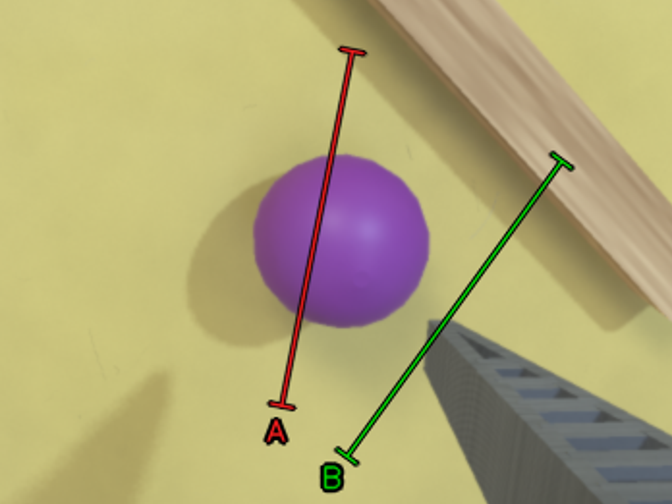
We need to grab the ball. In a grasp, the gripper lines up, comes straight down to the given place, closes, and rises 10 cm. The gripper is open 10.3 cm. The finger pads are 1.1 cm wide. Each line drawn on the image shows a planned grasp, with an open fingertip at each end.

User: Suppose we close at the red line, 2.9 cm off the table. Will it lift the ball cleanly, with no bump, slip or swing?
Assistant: Yes.
